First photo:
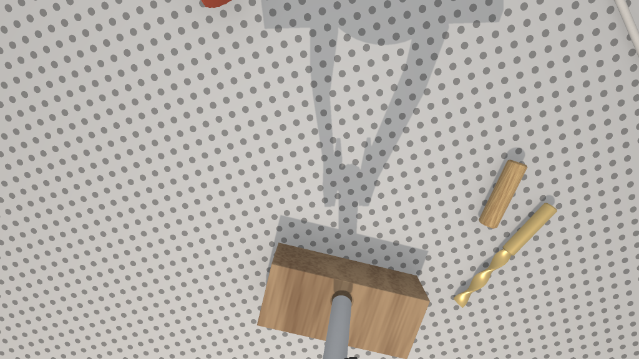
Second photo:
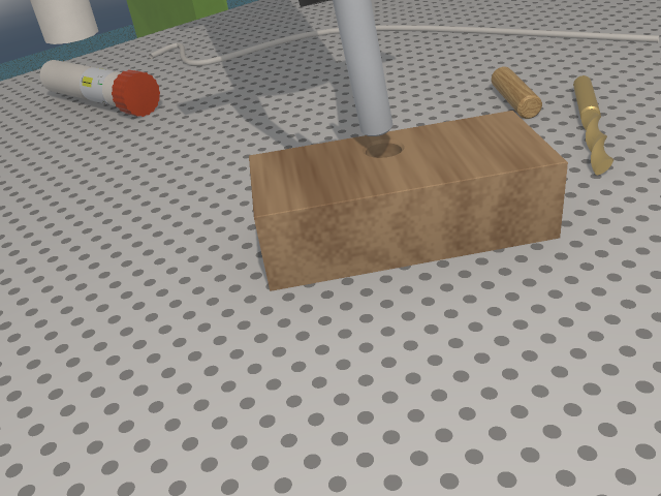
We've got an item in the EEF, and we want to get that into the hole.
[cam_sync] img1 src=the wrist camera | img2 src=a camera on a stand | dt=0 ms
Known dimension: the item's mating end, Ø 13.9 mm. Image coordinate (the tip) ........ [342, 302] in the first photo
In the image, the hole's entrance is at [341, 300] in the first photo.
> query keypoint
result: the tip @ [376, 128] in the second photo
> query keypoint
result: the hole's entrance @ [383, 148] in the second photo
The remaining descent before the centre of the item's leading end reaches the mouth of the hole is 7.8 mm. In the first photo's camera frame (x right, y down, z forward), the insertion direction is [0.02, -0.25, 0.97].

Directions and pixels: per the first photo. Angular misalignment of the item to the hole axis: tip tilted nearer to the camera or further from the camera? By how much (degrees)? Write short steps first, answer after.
Tip at [342, 302]
30 mm back along its center line: [337, 334]
If it were straight, that would be at [344, 332]
The difference has a component of 2.0 px further from the camera
At about 1.34 px/mm, that's 2.0 / 1.34 = 1.5 mm
Its rear end leans asin(1.5 / 30) = 3° that way, so its tip points nearer to the camera
Final answer: nearer, 3 degrees
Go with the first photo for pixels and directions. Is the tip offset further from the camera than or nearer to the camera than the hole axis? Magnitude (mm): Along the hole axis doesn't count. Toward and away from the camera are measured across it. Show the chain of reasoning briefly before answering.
The first photo: tip at [342, 302], hole at [341, 300]
The second photo: tip at [376, 128], hole at [383, 148]
Let g be the gap along the axis, d the offset away from the first photo's camera, and s the offset to the right in the first photo
s ≈ -0.1 mm
In the first photo it looks 1.4 mm out along the axis: 0.58 g + 0.81 d = 1.4
In the second photo it looks 8.5 mm out along the axis: 0.9 g - 0.37 d + 0.21 s = 8.5
Solving: g = 7.9 mm, d = -3.9 mm
Final answer: nearer, 3.9 mm
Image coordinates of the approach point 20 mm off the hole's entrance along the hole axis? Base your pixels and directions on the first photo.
[343, 318]
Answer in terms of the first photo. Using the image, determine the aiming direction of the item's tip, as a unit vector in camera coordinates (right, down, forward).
[0.15, -0.31, 0.94]
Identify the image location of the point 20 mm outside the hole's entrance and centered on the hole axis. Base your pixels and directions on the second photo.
[379, 103]
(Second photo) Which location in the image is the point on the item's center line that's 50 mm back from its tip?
[354, 13]
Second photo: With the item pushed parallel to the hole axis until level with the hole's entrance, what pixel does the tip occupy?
[378, 145]
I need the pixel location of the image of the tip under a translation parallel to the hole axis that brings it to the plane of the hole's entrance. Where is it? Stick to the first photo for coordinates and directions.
[341, 295]
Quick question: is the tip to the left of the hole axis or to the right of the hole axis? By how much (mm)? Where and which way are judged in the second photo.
left, 2.0 mm
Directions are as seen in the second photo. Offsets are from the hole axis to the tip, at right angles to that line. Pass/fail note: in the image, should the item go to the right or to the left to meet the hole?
To the right
